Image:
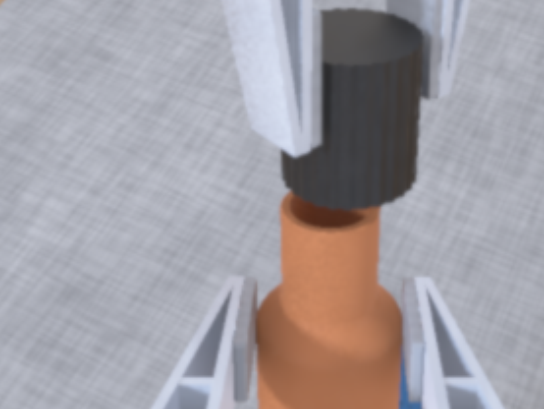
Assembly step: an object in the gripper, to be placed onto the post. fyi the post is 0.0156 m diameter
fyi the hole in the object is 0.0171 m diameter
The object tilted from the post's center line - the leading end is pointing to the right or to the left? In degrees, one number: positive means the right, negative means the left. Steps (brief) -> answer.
Leading end at [349, 172]
20 mm back along its center line: [350, 53]
If it were straight, that would be at [351, 53]
The difference has a component of 0.5 px to the left
At about 6.96 px/mm, that's 0.5 / 6.96 = 0.1 mm
Its tail end leans asin(0.1 / 20) = 0° that way
So: 0
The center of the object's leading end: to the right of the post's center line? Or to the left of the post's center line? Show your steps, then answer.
Leading end at [349, 172], post at [330, 204]
Gap along the axis ≈ 5.1 mm
Pushed straight on, it lands at [348, 200]
Its miss has a component of 18.0 px to the right
Scale that way ≈ 6.45 px/mm
Offset = 18.0 / 6.45 = 2.8 mm
So: right
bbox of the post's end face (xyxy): [280, 178, 380, 233]
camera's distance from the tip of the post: 14.7 cm
